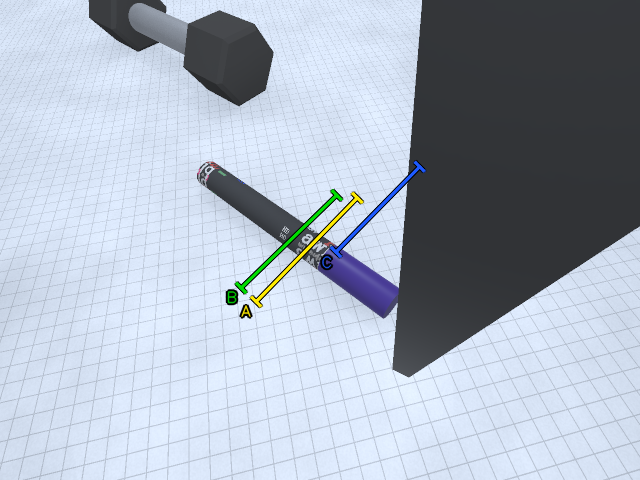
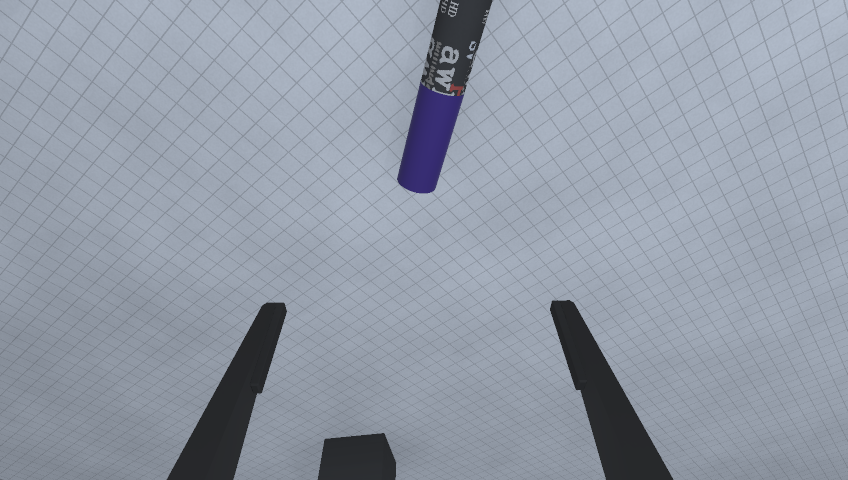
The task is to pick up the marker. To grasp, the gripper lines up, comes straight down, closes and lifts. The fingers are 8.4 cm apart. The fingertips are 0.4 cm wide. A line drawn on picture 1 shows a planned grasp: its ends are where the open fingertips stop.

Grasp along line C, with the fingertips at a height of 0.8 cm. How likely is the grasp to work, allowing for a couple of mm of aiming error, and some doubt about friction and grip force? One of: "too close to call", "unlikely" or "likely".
unlikely

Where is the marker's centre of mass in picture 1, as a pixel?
[287, 229]
